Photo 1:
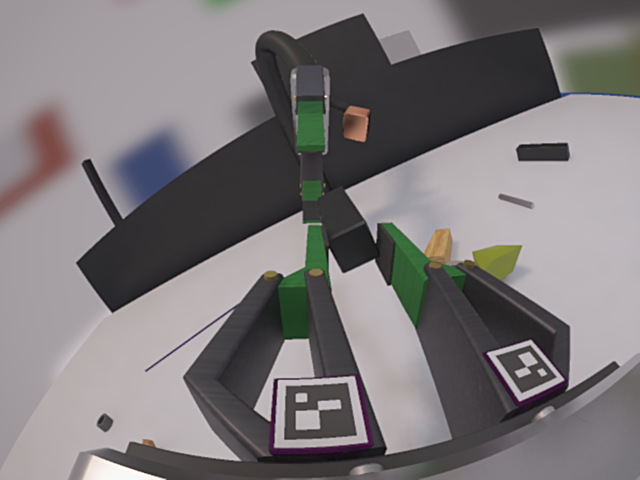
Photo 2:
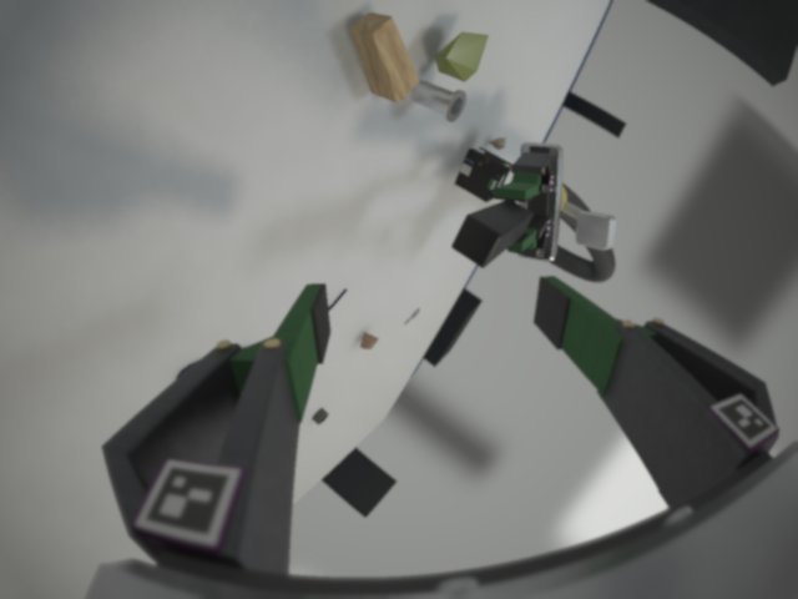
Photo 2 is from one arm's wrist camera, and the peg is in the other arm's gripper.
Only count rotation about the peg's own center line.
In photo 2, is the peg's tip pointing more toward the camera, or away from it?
Toward
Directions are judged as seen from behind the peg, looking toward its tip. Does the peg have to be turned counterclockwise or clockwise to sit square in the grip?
Clockwise
